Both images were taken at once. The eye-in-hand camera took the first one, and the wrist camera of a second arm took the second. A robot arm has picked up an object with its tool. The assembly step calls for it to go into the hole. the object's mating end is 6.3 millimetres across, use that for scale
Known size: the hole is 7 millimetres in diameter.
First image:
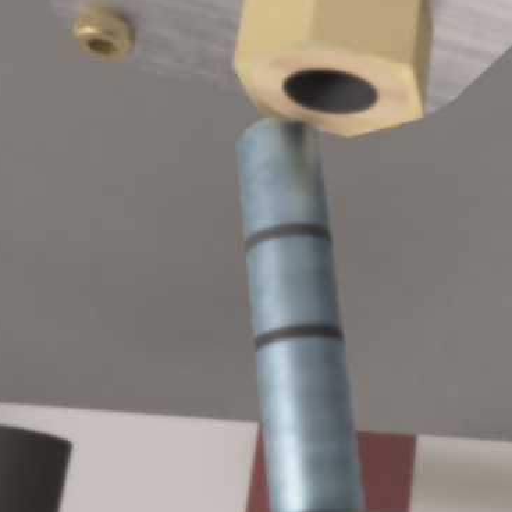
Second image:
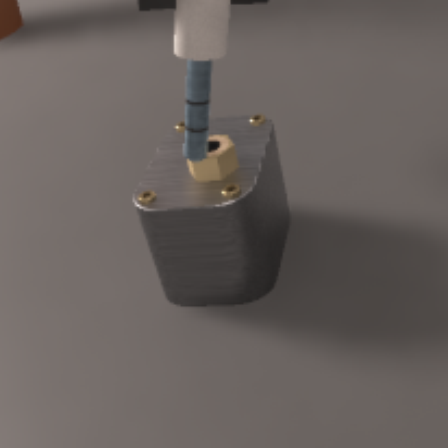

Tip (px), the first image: [276, 130]
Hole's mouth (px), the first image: [330, 91]
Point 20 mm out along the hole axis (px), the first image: [290, 363]
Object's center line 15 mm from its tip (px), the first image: [296, 316]
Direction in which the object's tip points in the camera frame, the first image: [-0.10, -0.94, 0.34]
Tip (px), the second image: [195, 158]
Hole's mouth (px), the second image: [208, 146]
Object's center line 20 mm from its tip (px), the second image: [198, 88]
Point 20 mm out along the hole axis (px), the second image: [193, 81]
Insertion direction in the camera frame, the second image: [0.07, 0.77, 0.64]
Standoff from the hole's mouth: 1 mm
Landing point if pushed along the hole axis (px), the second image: [196, 160]
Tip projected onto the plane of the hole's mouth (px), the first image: [277, 122]
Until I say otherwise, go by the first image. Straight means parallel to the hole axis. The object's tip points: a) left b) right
a
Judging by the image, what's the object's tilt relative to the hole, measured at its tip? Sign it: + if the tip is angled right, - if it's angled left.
-14°
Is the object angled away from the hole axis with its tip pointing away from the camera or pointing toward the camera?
Away
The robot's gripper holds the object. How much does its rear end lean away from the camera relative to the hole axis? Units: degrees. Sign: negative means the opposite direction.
-2
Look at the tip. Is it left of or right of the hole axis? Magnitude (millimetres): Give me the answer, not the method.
4 mm left
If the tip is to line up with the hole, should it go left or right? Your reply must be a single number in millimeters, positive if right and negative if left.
+4
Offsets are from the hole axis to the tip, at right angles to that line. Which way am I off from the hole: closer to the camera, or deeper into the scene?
Deeper into the scene.
